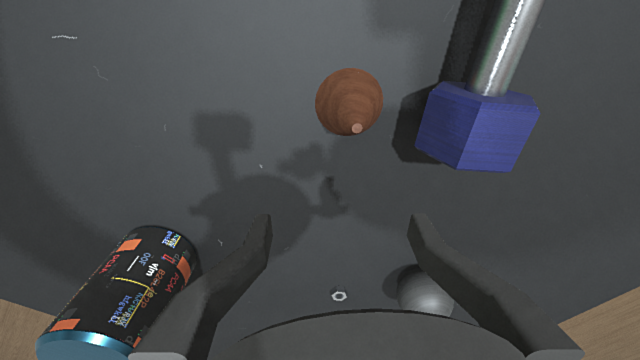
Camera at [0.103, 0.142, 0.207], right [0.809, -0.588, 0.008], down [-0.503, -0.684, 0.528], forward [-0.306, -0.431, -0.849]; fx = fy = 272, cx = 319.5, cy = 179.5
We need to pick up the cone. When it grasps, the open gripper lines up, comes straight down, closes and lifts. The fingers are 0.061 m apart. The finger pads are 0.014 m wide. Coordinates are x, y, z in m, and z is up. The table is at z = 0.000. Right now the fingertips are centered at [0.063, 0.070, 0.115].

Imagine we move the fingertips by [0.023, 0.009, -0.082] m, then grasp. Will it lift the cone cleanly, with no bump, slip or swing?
Yes.

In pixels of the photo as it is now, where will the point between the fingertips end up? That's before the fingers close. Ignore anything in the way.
[353, 118]

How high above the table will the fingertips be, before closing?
0.033 m

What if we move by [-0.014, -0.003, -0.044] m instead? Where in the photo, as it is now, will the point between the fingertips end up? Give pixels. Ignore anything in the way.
[319, 190]

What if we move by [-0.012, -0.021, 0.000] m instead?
[344, 263]
